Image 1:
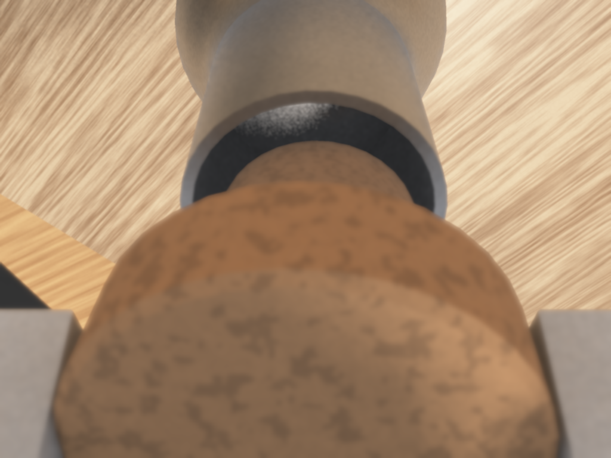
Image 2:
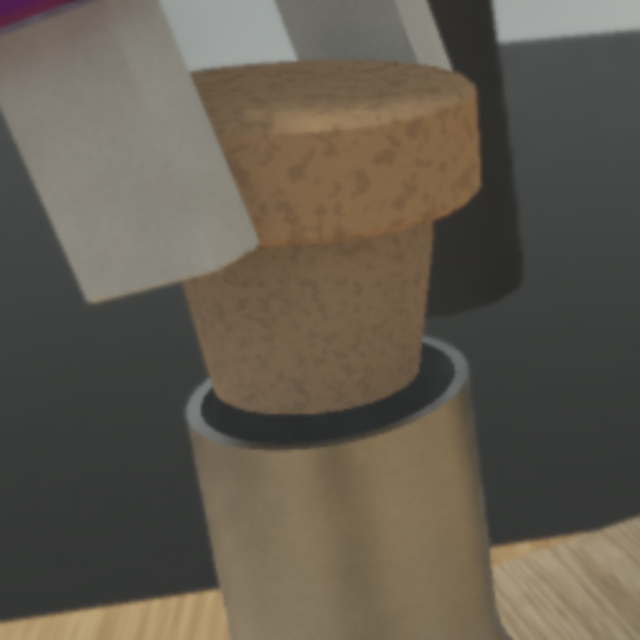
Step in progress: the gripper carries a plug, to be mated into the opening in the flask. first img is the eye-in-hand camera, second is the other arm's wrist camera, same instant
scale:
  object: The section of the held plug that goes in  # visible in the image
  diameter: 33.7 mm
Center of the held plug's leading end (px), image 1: (317, 227)
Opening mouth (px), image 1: (313, 212)
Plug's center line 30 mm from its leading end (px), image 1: (306, 389)
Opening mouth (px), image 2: (330, 385)
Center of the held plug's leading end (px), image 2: (317, 373)
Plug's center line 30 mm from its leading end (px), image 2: (299, 162)
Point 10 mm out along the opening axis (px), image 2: (319, 319)
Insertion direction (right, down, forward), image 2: [0.06, 0.94, 0.33]
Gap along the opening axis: 2.0 mm
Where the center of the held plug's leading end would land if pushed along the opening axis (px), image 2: (320, 386)
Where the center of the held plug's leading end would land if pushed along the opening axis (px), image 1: (317, 219)
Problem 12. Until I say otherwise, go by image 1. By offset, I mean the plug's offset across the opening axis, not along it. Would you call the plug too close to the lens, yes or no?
No
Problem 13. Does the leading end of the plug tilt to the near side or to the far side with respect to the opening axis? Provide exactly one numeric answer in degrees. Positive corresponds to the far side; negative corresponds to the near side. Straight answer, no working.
2
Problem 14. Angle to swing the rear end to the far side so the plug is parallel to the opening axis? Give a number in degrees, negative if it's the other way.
2
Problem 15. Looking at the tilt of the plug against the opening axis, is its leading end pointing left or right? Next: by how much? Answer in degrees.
Right, 3 degrees
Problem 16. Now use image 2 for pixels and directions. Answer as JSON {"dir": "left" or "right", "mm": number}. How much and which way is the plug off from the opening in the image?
{"dir": "left", "mm": 1.4}
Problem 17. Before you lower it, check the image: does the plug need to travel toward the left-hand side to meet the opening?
No
